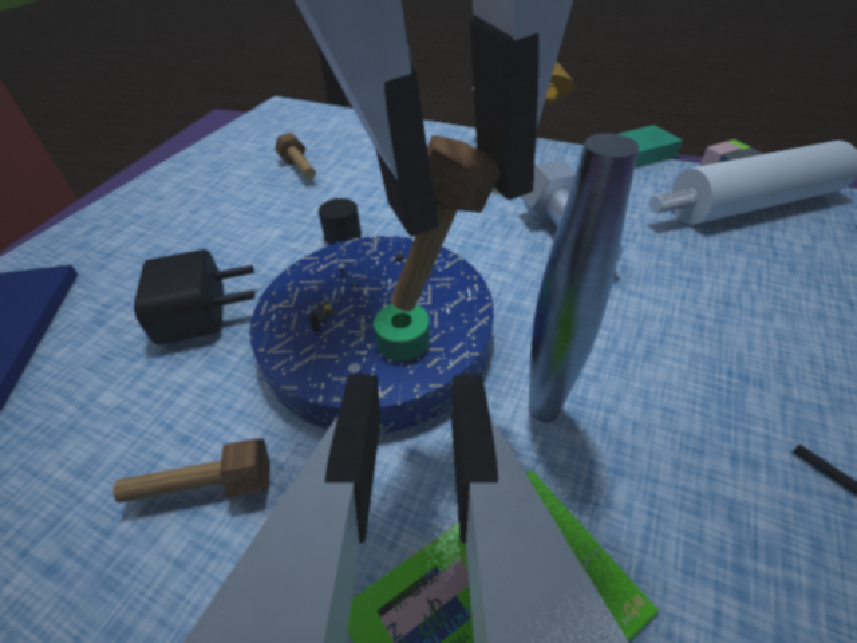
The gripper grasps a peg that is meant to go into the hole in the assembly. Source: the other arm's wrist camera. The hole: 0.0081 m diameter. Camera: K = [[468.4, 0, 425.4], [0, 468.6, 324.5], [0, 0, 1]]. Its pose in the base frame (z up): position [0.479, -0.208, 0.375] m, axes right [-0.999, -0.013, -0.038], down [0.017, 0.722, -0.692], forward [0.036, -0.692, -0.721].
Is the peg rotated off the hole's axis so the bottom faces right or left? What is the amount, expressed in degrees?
23.6° left
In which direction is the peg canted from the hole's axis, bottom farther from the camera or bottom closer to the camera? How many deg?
6.8° closer
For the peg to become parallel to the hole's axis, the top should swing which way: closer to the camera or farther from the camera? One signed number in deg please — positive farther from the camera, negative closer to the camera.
-6.8
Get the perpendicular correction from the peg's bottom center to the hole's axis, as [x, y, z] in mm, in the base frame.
[3.8, -22.8, 0.0]
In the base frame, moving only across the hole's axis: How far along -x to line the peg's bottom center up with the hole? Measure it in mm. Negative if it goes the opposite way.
-4
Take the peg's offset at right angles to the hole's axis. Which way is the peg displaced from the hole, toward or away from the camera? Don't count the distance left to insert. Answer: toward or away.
toward
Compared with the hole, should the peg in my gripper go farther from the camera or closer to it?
It should go farther from the camera.
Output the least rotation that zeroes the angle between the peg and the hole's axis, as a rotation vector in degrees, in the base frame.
[-9, 23, 0]
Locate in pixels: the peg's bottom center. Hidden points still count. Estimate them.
(402, 303)
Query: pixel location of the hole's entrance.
(401, 320)
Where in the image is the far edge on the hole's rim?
(400, 312)
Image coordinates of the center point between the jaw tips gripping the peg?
(459, 197)
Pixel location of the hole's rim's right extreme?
(412, 319)
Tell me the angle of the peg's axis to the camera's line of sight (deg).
57.1
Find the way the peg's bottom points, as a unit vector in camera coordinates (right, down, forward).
[-0.35, 0.75, 0.56]
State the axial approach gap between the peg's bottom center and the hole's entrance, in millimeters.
30
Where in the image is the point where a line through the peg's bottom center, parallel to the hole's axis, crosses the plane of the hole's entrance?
(409, 368)
